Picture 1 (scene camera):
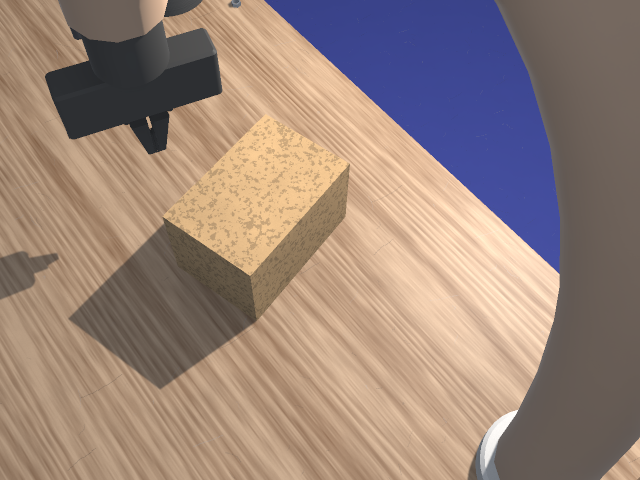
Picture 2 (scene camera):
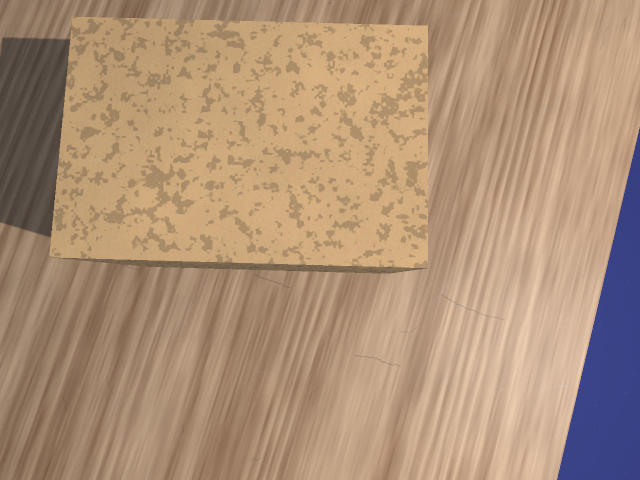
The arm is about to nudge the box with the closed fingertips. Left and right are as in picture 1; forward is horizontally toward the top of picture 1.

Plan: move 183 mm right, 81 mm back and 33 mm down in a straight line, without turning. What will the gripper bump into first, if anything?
The box
